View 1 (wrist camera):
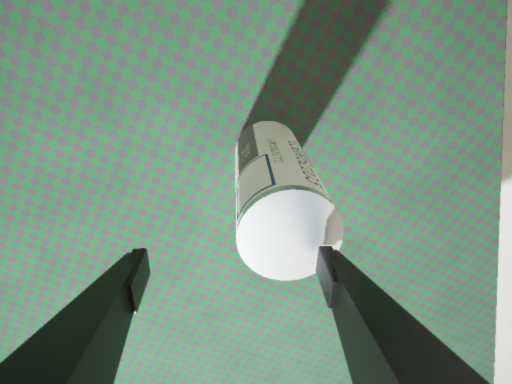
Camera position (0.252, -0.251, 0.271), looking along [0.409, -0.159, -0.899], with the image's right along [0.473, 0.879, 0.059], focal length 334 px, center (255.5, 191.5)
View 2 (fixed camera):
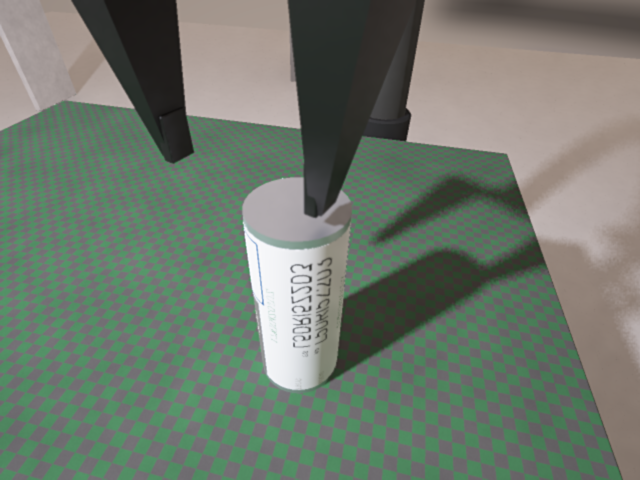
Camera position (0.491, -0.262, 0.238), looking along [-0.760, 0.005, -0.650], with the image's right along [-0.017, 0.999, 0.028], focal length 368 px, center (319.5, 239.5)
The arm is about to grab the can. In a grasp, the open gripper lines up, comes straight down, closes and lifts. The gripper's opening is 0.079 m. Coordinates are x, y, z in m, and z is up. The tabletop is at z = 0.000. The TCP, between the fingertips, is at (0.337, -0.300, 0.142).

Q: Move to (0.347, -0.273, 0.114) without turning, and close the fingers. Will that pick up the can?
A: Yes.

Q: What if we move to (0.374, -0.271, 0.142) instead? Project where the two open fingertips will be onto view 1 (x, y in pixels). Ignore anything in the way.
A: (242, 289) and (396, 286)

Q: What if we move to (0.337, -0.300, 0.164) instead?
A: (136, 295) and (328, 291)

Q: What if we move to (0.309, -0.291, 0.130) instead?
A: (134, 195) and (303, 194)
